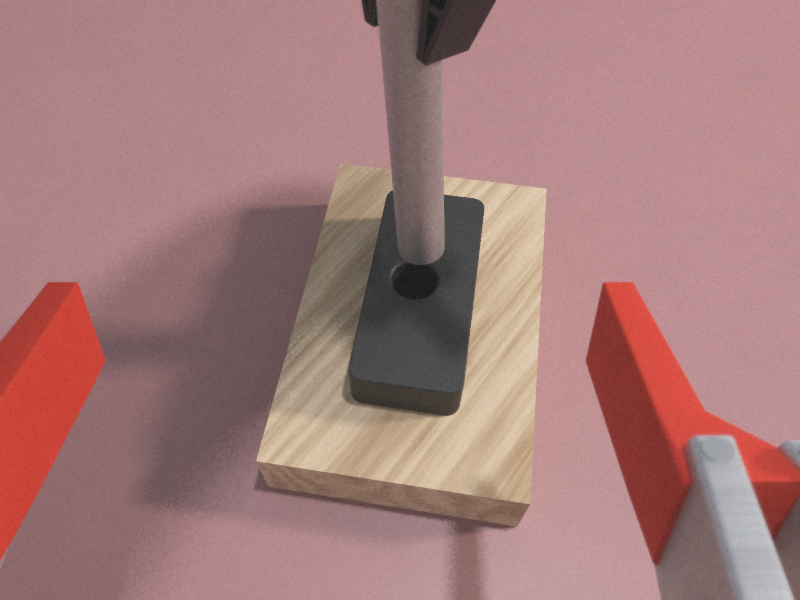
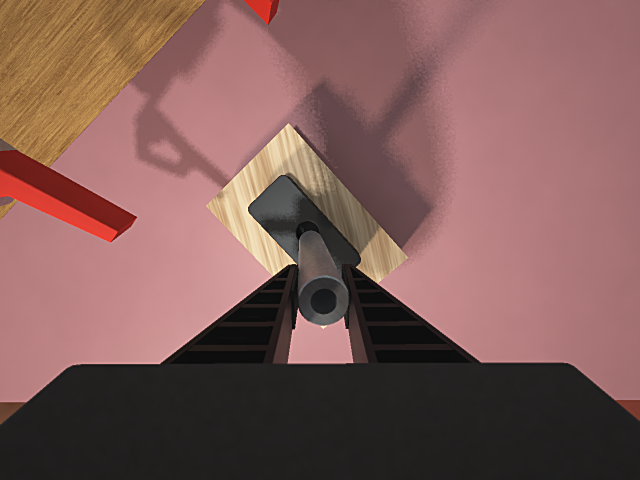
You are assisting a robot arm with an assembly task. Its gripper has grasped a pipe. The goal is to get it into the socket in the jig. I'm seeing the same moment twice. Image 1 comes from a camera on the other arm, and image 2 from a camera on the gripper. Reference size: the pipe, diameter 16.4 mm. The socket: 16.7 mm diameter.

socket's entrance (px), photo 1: [414, 278]
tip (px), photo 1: [421, 247]
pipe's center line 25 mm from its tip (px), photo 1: [418, 194]
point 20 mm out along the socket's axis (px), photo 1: [416, 244]
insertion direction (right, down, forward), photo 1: [-0.01, 0.55, 0.84]
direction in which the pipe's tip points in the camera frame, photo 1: [0.06, 0.62, 0.78]
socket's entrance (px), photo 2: [307, 232]
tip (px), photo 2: [310, 242]
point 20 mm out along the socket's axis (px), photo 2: [305, 236]
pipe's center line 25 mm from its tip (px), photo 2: [312, 249]
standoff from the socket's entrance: 11.3 mm
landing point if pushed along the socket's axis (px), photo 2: [312, 239]
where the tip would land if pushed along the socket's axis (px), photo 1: [420, 266]

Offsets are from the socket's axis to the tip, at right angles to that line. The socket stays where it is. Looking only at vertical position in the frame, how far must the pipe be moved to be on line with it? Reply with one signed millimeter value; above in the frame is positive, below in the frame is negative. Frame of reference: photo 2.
+5.2 mm

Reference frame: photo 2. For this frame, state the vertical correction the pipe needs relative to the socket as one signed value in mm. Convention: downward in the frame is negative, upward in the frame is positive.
+5.2 mm

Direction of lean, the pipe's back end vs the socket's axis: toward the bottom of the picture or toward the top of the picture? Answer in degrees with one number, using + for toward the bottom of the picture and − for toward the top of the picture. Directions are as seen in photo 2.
0

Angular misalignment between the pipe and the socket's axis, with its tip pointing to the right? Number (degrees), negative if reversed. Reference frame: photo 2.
-6

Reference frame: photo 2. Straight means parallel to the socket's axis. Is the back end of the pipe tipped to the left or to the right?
right

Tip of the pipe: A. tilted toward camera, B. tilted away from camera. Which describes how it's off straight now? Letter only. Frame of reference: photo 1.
A

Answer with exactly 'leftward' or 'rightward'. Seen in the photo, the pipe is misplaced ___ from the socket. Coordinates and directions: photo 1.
rightward

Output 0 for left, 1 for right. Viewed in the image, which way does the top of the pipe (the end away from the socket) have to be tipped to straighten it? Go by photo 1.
1

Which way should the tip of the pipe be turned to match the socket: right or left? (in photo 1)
Left
